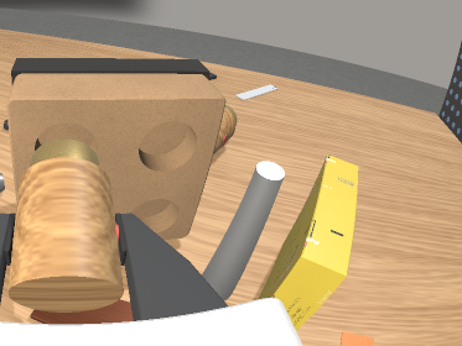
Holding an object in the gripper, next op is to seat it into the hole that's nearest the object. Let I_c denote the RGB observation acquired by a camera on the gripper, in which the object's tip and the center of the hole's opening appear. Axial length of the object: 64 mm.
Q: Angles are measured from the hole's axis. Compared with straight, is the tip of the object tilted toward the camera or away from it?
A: The tip is tilted 11° toward the camera.
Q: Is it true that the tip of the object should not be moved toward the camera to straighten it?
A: Yes
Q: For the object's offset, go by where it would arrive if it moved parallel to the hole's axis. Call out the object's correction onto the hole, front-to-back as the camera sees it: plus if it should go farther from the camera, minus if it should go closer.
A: +3 mm
